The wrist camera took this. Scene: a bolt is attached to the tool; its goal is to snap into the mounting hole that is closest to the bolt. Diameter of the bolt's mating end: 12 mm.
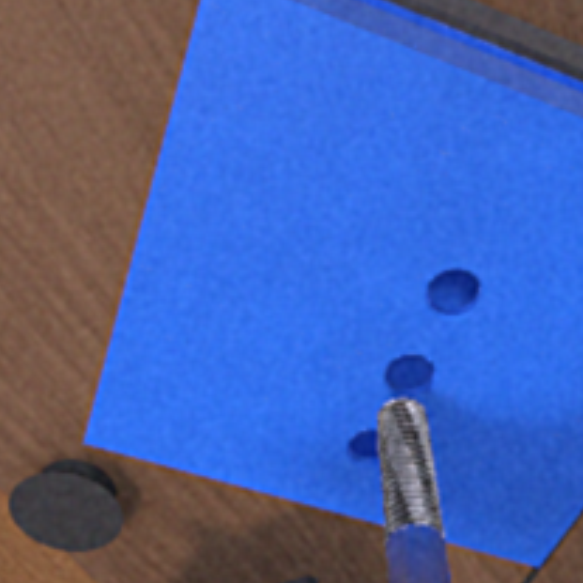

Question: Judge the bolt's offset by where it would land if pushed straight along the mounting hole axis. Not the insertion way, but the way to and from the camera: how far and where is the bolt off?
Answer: 5.6 mm too far from the camera

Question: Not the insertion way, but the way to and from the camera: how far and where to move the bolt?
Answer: 5.6 mm closer to the camera

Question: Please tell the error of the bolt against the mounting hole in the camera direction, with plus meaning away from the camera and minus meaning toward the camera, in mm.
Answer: +5.6 mm

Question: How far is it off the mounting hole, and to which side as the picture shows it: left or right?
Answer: 3.0 mm to the left

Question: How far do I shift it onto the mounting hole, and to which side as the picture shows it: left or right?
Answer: 3.0 mm to the right

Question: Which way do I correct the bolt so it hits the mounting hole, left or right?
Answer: right
